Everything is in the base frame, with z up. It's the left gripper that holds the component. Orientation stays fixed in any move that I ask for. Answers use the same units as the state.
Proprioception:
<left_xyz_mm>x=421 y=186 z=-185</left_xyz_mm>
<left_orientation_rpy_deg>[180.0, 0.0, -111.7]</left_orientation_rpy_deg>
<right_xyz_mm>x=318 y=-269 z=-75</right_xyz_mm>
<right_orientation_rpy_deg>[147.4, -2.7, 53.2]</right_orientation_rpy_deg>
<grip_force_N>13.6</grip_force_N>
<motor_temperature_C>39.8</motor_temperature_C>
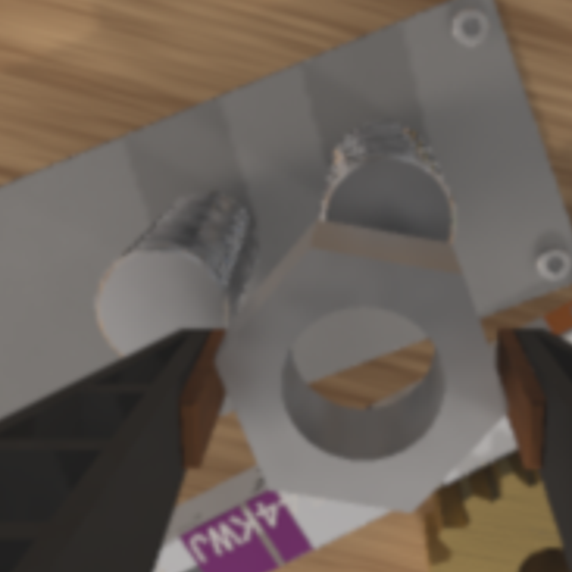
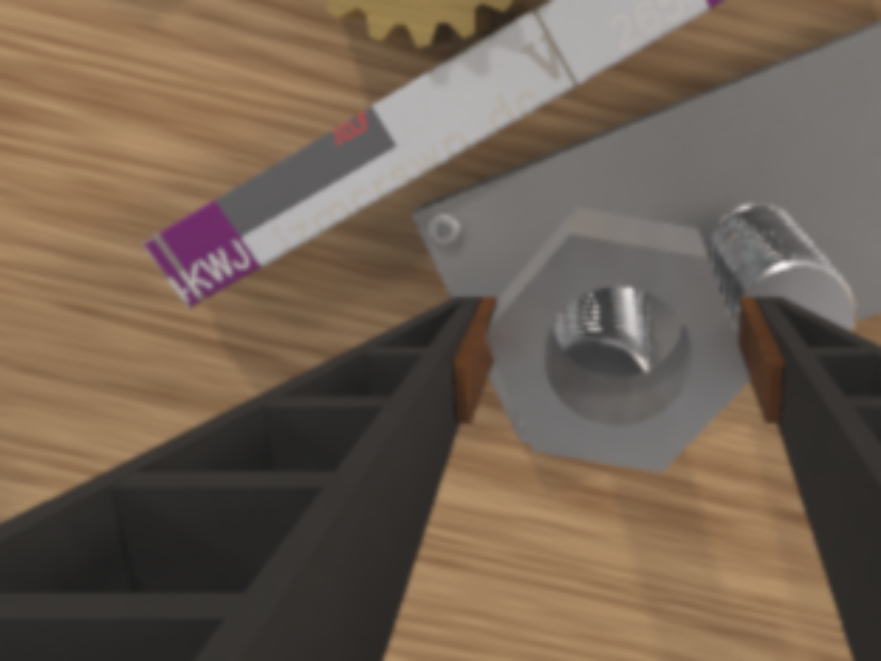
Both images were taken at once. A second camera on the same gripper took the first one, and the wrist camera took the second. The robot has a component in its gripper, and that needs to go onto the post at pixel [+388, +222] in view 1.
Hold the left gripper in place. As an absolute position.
x=421 y=186 z=-185
